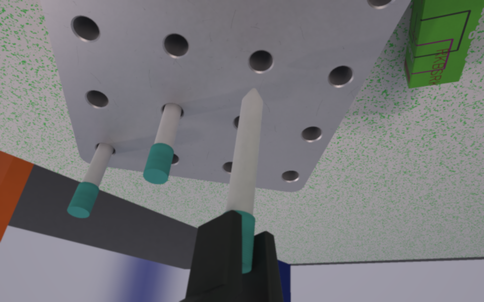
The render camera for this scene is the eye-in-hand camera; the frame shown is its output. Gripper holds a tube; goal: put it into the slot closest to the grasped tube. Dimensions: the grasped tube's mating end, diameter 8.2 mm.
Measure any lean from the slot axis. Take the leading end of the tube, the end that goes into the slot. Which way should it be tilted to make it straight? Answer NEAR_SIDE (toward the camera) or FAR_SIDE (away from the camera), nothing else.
FAR_SIDE
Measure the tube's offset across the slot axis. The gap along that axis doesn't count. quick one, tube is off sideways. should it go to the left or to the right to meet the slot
to the right
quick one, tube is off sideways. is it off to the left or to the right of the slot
to the left
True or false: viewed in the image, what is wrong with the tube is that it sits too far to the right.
False
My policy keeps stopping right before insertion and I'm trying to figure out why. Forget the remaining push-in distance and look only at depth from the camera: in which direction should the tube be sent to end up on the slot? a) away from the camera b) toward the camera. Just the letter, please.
b
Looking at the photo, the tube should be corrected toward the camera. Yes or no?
Yes
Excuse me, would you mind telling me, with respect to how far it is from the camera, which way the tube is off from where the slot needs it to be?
Too far from the camera
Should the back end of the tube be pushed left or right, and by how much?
Right, 5°
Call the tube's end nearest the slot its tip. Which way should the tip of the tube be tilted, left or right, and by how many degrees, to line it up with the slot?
Left, 5 degrees
